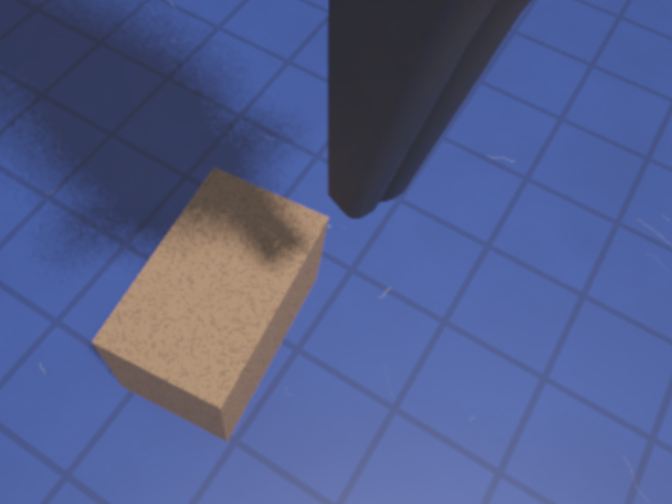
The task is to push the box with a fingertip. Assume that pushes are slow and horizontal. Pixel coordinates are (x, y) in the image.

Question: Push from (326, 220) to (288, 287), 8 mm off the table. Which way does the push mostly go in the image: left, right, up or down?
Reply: down

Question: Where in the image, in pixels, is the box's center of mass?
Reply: (220, 305)

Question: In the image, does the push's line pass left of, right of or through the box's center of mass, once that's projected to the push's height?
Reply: Right of it

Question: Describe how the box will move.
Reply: It slides, and turns clockwise by about 15° (seen from above).
